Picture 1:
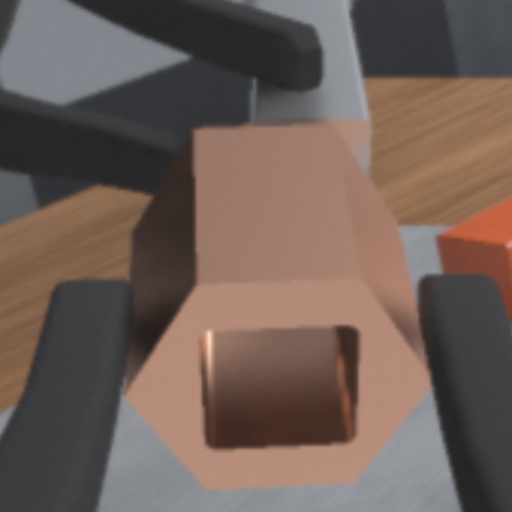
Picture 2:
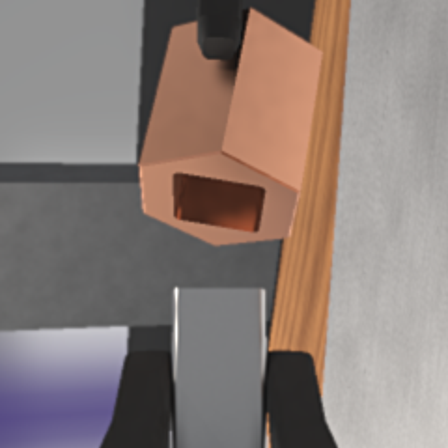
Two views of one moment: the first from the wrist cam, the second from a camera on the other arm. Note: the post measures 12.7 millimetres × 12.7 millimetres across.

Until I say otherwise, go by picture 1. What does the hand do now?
Tilt the gripped item's rear end 3° left and 10° closer to the camera, pivoting on its leading end. Move the gripped item 5 mm right. Then slide it straight on.
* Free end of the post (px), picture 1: [310, 173]
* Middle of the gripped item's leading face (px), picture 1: [265, 224]
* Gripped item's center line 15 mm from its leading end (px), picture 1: [273, 319]
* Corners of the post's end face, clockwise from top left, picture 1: [251, 116], [372, 118], [366, 228], [250, 226]
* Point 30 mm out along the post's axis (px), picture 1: [320, 303]
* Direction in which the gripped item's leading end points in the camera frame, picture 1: [-0.07, -0.57, 0.82]
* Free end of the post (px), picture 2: [218, 305]
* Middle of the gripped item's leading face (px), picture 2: [217, 203]
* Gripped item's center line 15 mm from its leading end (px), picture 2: [234, 119]
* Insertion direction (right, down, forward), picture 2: [0.00, 0.94, -0.33]
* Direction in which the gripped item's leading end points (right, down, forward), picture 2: [-0.17, 0.91, -0.38]
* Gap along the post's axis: 14 mm
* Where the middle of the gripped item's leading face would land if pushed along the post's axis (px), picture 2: [217, 292]
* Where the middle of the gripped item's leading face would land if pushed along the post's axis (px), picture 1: [265, 171]
